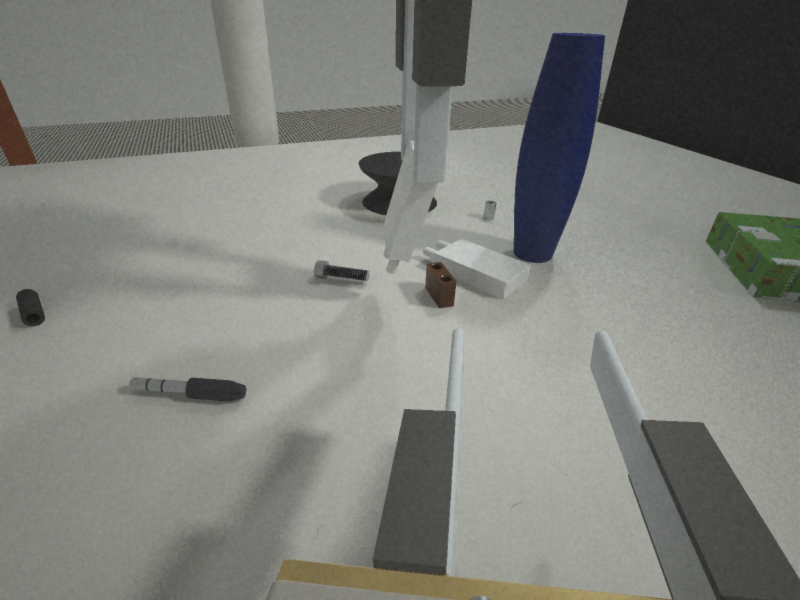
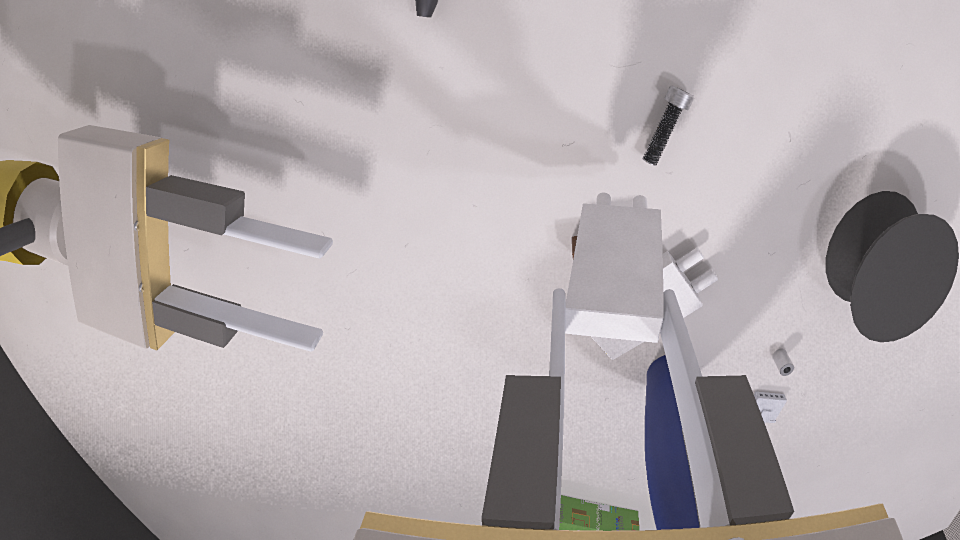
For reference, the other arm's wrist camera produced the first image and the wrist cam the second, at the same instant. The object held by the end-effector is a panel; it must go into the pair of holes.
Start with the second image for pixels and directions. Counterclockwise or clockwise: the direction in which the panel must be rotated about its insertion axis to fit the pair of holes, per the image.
counterclockwise
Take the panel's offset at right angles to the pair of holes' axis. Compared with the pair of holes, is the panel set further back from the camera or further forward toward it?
Further forward
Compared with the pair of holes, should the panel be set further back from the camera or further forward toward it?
Further back
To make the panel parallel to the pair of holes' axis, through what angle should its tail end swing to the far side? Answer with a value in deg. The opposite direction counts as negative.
-11.9
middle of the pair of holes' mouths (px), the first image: (441, 272)
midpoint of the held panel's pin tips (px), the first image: (389, 263)
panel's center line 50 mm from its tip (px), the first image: (412, 194)
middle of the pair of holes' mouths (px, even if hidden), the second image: (600, 259)
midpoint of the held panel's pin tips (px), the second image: (621, 199)
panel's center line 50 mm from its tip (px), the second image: (616, 276)
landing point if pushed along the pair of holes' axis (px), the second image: (620, 195)
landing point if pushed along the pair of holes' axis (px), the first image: (389, 269)
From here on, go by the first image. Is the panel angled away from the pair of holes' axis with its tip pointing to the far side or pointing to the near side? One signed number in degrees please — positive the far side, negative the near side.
4.7
